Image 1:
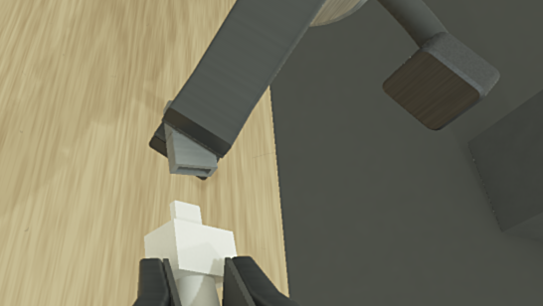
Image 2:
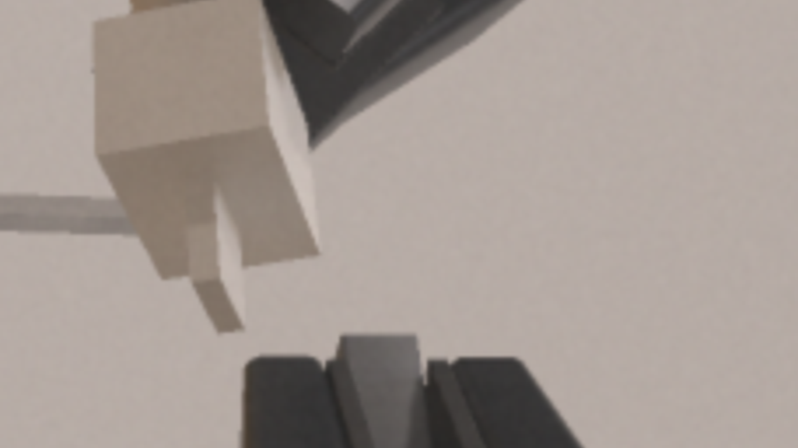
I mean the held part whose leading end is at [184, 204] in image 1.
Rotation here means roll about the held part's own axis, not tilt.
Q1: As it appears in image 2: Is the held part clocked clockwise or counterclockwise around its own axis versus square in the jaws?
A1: counterclockwise
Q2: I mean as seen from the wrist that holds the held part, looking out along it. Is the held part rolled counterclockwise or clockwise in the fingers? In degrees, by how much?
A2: 30 degrees clockwise
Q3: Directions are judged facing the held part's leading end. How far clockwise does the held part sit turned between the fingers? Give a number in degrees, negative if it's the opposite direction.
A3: -30
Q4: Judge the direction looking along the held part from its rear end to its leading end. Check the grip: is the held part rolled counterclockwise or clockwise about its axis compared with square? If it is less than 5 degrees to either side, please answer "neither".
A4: clockwise
